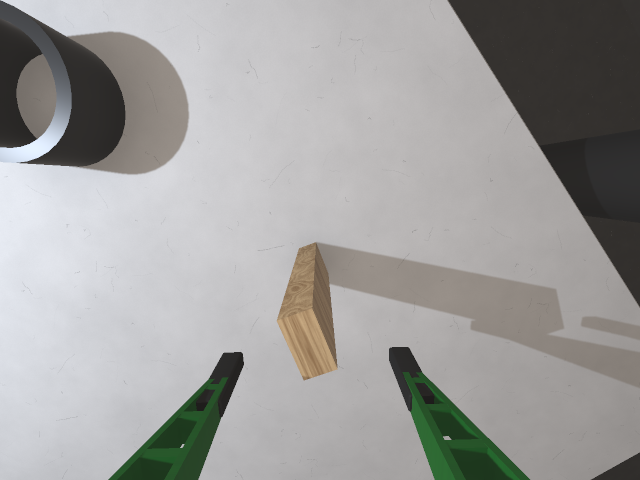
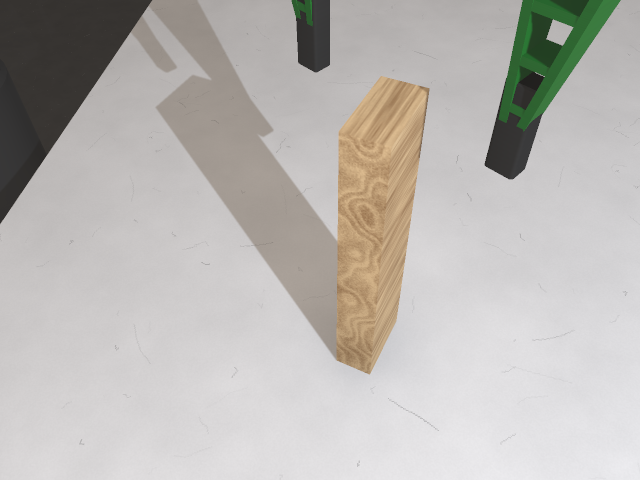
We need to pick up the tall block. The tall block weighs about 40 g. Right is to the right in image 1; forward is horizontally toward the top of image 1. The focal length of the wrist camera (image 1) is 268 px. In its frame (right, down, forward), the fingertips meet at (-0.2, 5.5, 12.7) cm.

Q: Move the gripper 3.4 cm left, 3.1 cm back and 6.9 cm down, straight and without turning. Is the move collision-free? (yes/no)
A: yes
